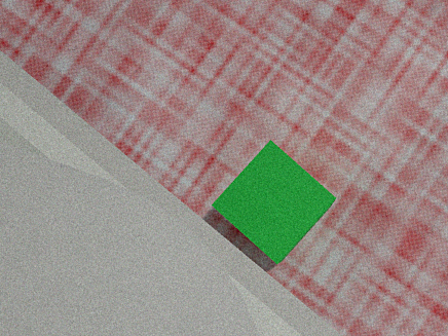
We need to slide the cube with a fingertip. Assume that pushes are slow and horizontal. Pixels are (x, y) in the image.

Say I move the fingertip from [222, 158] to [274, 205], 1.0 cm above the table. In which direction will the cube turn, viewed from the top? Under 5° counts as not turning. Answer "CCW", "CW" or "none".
none
